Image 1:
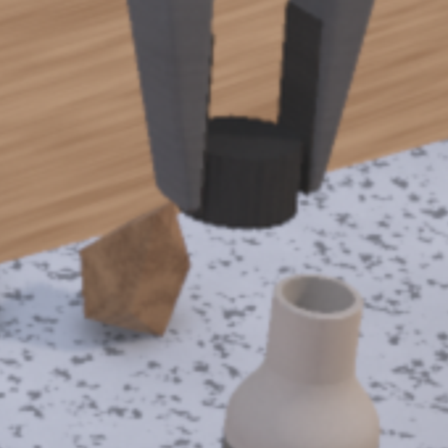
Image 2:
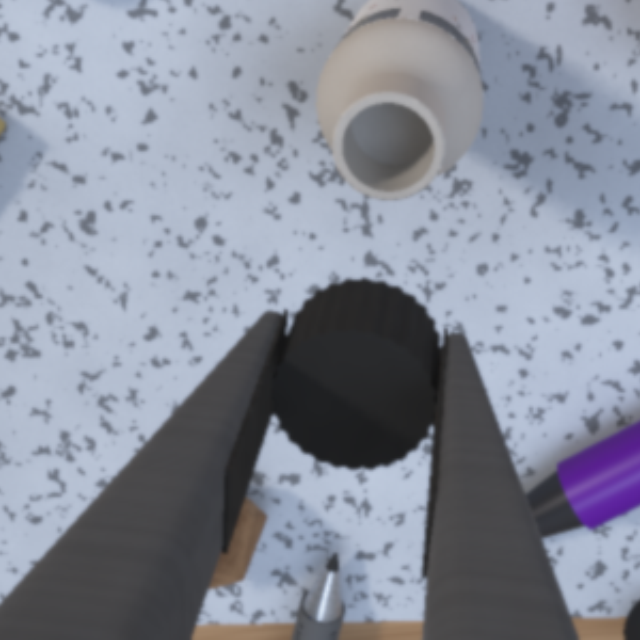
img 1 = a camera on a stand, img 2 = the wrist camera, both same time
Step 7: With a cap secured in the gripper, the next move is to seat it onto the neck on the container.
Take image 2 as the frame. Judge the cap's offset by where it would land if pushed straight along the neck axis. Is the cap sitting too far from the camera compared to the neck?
Yes
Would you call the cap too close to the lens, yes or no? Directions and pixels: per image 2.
No
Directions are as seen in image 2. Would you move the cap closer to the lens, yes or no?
Yes
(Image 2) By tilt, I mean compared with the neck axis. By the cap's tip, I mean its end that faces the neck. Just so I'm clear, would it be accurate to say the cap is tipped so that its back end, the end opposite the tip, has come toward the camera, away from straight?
No
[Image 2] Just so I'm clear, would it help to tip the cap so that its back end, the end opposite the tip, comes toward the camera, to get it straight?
Yes
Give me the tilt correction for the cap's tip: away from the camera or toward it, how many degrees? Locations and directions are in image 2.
Away from the camera, 5.3°
